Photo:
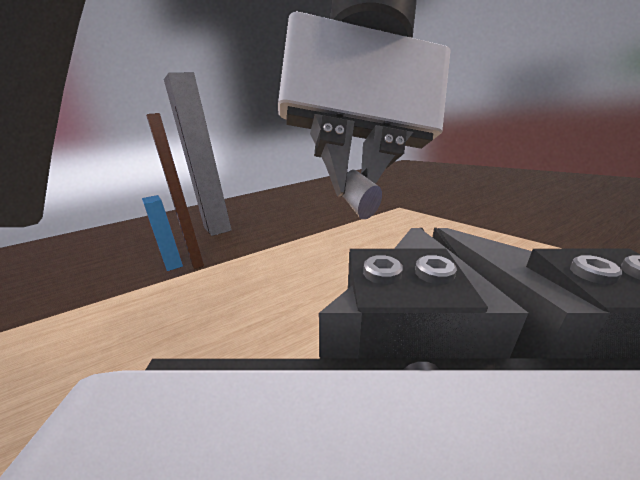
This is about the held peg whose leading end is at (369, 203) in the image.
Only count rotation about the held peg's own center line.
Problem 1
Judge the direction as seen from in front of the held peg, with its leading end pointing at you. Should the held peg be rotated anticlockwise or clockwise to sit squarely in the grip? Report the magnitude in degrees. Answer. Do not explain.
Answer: Anticlockwise, 14.1°

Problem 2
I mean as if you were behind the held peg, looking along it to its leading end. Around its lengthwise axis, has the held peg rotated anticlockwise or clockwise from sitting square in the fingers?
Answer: Anticlockwise
